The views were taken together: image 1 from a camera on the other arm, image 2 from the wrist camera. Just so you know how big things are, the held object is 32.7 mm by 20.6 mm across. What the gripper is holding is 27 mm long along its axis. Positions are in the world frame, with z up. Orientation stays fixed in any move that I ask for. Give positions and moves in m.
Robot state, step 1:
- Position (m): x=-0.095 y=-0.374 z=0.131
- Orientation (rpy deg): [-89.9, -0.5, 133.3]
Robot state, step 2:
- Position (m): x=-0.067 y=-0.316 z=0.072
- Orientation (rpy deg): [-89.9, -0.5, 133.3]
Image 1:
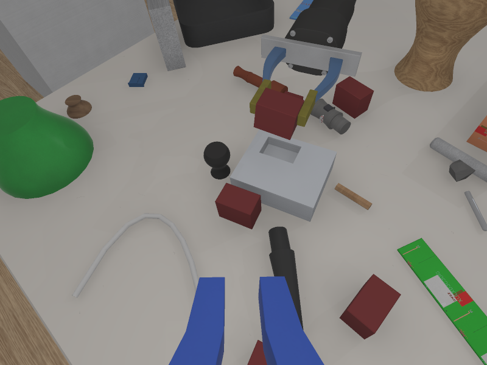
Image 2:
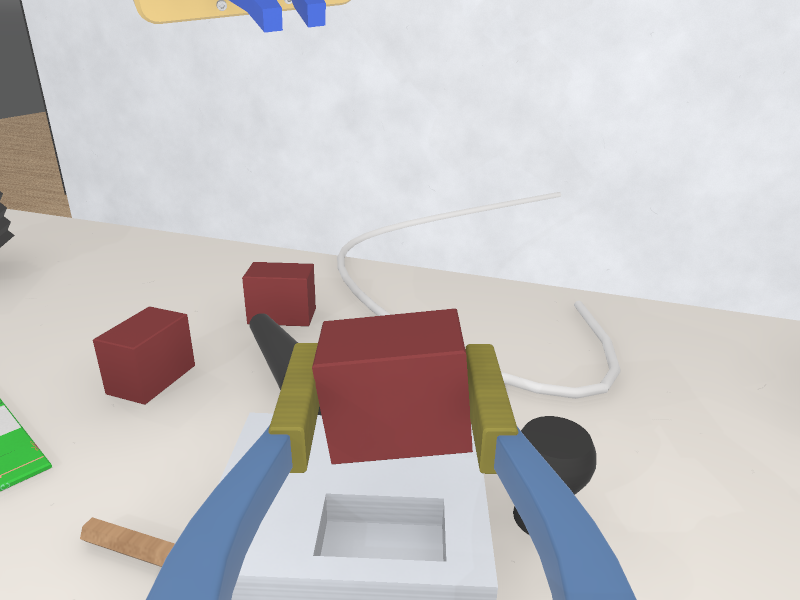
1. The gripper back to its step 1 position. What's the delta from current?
x=-0.028 y=-0.058 z=0.059
